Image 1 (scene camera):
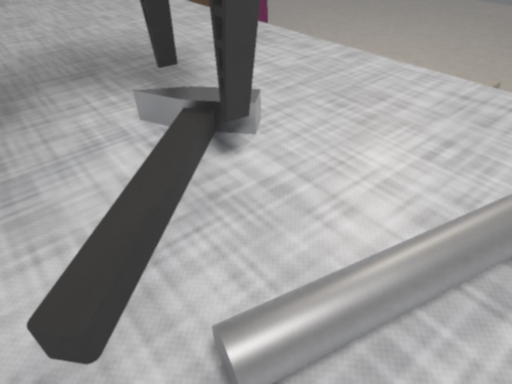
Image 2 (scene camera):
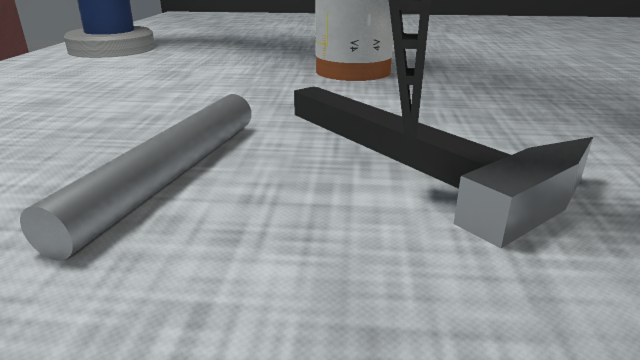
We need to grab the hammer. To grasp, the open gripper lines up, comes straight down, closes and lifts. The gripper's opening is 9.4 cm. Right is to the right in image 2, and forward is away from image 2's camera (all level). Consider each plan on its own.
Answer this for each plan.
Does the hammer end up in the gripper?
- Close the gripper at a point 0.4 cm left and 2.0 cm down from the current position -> Yes
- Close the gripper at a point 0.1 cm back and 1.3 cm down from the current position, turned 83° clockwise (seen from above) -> Yes
